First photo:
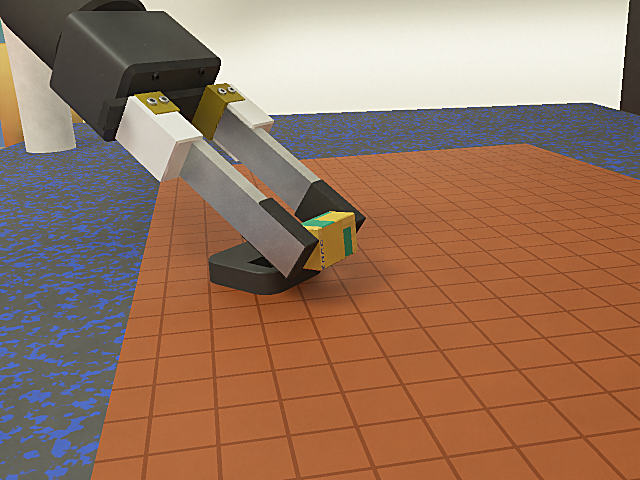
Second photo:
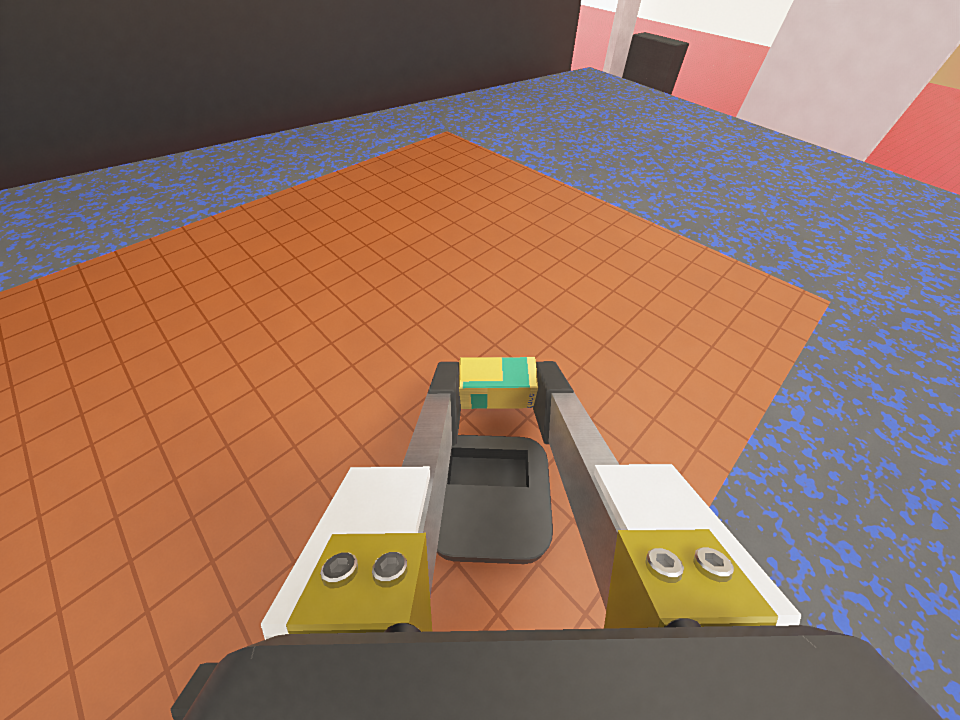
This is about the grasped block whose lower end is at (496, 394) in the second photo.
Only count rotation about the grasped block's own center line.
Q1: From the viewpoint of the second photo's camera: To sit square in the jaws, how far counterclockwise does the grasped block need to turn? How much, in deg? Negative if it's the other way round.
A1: 0
